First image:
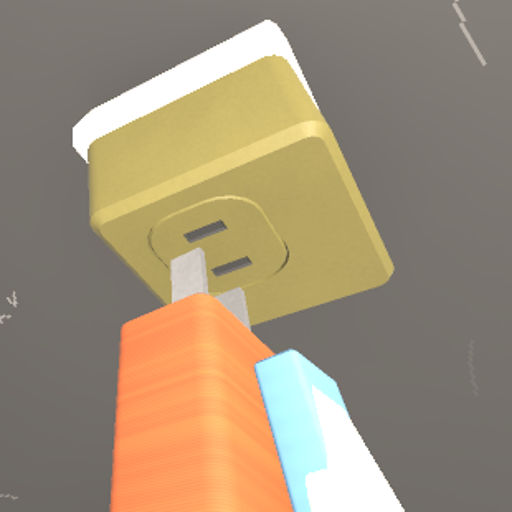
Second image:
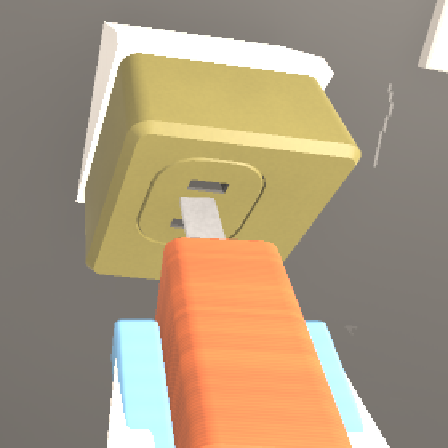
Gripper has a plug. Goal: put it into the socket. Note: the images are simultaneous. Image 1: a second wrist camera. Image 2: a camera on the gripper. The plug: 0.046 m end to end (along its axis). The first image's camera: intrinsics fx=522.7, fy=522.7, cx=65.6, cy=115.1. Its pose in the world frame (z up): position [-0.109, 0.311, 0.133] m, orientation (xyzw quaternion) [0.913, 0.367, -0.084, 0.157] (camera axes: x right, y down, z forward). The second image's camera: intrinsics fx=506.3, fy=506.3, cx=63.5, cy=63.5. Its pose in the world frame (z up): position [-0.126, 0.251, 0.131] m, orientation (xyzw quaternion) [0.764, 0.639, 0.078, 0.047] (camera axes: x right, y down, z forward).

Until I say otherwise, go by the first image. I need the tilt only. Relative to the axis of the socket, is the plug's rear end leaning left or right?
left
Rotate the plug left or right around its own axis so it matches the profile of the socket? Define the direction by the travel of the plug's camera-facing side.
right
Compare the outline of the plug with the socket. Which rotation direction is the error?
Counterclockwise
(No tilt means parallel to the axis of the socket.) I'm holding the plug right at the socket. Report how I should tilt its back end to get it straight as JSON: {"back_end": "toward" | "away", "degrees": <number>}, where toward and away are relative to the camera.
{"back_end": "away", "degrees": 6}
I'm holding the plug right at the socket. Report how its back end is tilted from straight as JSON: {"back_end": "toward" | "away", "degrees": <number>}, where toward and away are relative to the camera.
{"back_end": "toward", "degrees": 6}
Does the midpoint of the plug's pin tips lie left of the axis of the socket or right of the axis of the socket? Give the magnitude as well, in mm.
3 mm left
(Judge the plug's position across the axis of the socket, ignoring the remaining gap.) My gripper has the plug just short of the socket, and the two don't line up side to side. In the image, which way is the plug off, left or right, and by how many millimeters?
Left, 3 mm
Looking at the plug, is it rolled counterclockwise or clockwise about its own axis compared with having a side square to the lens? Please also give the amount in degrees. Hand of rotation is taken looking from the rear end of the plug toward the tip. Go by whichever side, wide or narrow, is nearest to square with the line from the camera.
31 deg counterclockwise
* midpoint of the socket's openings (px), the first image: x=218, y=249
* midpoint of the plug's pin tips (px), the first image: x=207, y=274
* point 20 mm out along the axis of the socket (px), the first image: x=245, y=347
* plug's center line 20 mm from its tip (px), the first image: x=218, y=376
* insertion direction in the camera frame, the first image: [0.01, -0.61, 0.80]
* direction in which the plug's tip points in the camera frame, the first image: [0.14, -0.54, 0.83]
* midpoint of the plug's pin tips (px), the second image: x=192, y=223
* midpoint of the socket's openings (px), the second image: x=198, y=206
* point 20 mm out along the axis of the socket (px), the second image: x=220, y=300
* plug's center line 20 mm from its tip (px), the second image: x=212, y=317
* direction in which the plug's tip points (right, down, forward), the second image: [0.06, -0.49, 0.87]
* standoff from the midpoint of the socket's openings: 6 mm
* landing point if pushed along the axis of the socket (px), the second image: x=187, y=199
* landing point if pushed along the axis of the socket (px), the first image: x=201, y=249
